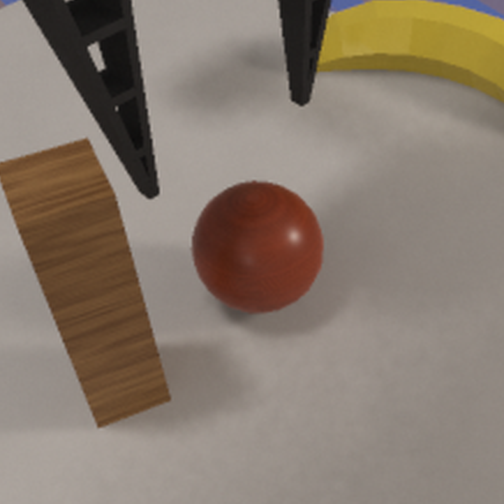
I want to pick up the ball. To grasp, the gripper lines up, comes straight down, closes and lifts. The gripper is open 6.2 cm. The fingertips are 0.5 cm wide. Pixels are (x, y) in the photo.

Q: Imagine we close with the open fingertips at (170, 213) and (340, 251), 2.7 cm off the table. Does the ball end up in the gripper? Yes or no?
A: Yes
